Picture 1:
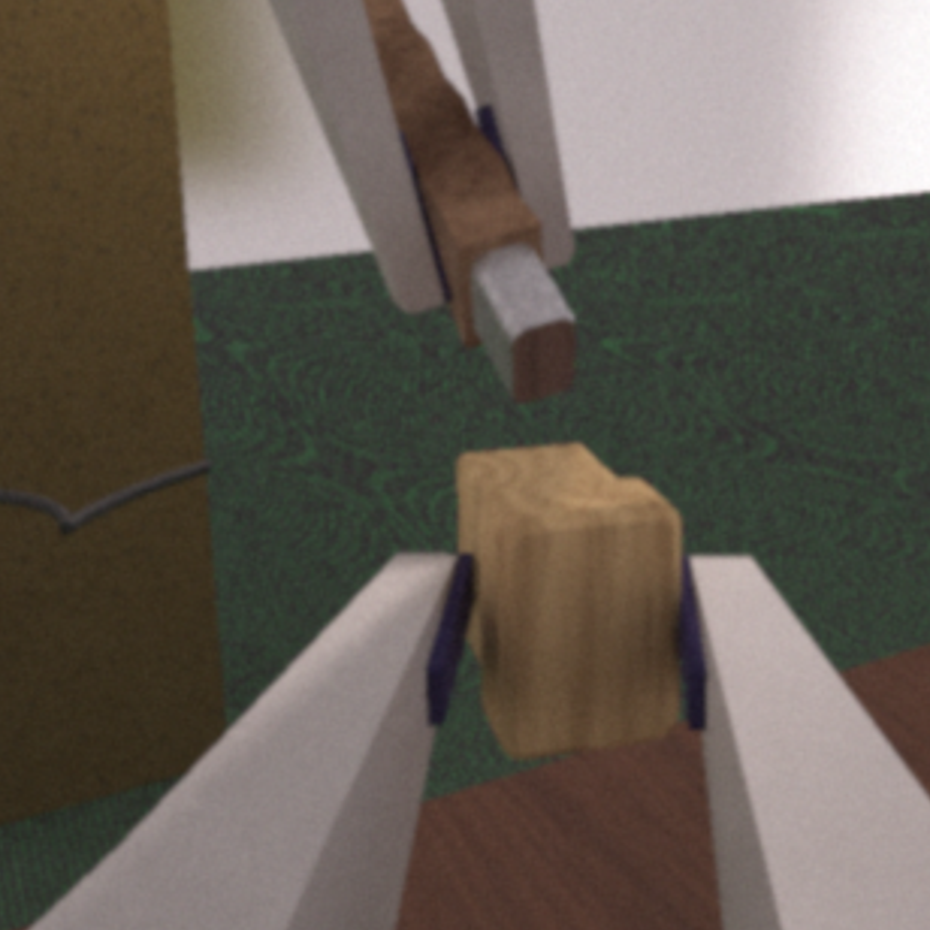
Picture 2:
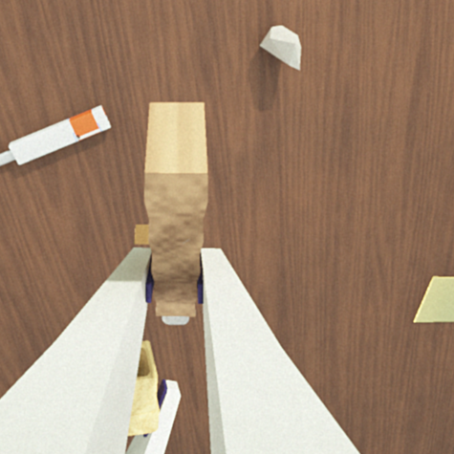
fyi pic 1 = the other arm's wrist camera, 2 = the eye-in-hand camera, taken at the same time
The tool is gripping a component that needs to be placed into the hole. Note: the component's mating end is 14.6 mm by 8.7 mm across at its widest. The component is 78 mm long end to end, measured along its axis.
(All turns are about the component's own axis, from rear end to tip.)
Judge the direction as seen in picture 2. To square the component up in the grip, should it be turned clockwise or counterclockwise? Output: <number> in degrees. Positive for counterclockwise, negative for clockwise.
-0.6
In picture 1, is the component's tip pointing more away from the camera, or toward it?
toward
